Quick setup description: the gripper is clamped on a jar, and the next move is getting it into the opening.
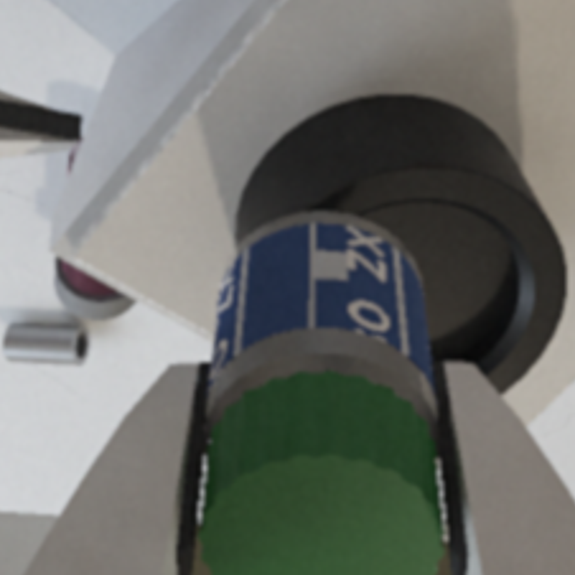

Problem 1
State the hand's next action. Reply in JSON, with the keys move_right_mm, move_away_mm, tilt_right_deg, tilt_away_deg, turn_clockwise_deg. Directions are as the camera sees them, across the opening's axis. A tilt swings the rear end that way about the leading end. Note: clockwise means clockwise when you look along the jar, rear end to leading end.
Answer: {"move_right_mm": 10.8, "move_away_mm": 15.6, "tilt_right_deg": 8, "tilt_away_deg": 0, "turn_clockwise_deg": 0}
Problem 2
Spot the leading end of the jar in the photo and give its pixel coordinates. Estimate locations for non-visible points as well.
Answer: (320, 286)
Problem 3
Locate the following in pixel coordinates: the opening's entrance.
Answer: (410, 308)
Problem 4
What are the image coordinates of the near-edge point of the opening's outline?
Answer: (383, 214)
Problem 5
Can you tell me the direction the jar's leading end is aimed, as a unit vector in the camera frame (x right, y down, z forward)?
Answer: [0.02, -0.50, 0.87]
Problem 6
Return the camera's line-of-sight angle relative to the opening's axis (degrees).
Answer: 38 degrees
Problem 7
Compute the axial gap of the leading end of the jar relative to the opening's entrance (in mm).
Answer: 10.1 mm
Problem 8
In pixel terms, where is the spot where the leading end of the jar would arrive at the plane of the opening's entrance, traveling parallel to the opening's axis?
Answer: (310, 243)
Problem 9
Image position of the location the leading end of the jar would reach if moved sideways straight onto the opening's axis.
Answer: (425, 351)
